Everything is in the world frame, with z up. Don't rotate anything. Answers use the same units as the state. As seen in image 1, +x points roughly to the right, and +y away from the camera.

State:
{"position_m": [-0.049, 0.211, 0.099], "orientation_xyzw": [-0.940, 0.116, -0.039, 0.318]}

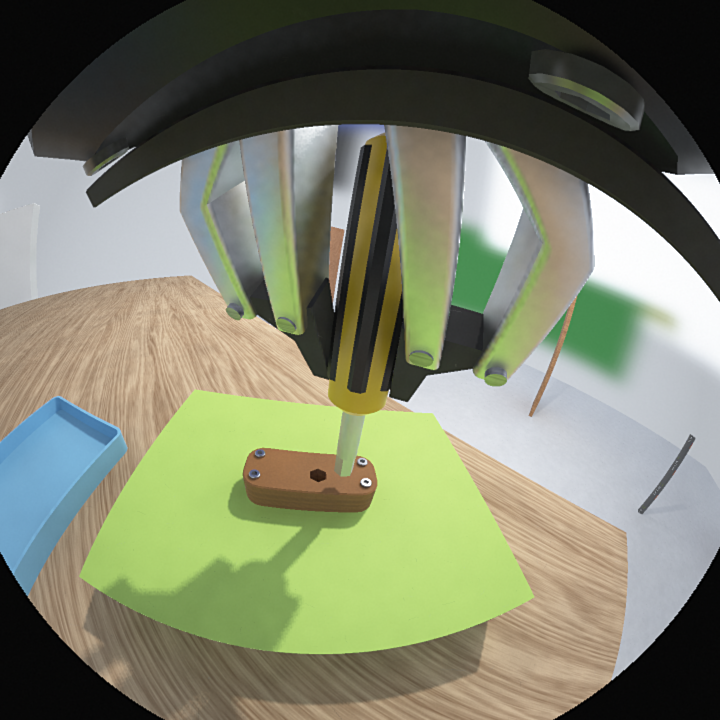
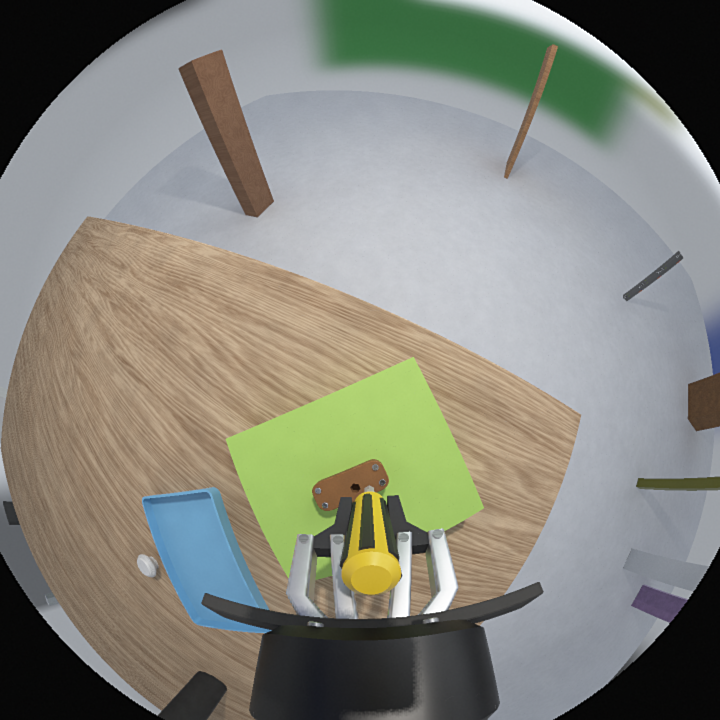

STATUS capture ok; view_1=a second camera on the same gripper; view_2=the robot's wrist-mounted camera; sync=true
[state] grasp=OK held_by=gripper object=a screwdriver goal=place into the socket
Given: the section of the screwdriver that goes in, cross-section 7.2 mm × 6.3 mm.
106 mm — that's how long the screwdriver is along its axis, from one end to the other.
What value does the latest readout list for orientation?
[-0.940, 0.116, -0.039, 0.318]
